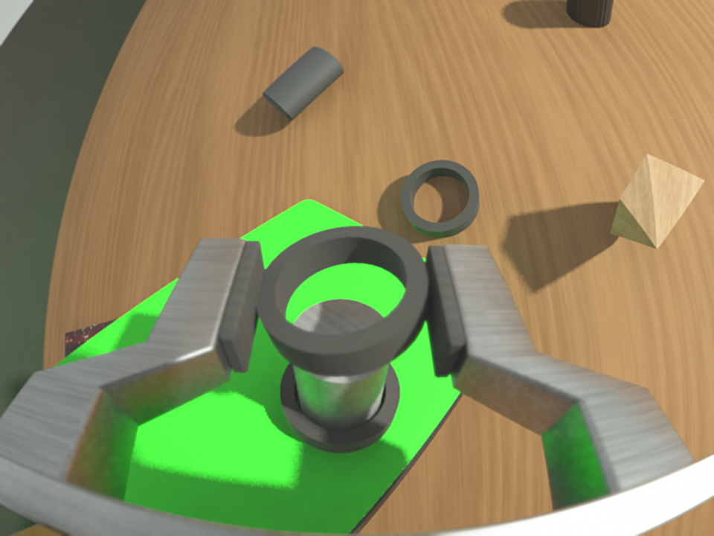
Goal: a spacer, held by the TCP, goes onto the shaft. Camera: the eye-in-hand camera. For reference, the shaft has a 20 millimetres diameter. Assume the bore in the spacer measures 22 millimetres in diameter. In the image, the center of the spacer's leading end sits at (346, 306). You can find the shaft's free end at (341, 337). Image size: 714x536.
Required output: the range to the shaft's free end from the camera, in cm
7.1 cm
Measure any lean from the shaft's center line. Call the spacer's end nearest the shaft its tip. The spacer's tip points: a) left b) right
b
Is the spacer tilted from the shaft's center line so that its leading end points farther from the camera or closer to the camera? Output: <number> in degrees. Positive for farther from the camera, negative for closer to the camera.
0
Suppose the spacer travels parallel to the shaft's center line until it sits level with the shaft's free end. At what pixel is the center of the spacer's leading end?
(345, 333)
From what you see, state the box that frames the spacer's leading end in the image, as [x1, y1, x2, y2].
[268, 252, 427, 377]
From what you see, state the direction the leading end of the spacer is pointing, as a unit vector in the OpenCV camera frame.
[0.14, 0.72, 0.68]
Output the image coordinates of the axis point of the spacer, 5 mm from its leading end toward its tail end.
(341, 287)
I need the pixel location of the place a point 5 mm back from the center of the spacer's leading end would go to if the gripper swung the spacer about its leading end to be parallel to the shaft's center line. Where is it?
(346, 287)
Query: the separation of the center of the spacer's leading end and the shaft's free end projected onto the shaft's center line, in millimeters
8.2
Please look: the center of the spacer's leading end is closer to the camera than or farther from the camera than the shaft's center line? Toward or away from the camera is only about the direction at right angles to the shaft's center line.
farther
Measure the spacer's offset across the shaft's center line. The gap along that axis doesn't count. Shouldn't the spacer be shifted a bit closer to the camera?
Yes
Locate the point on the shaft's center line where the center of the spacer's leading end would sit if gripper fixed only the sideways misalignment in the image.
(341, 310)
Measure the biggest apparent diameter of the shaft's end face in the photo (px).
103
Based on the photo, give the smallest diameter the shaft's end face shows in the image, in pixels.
84
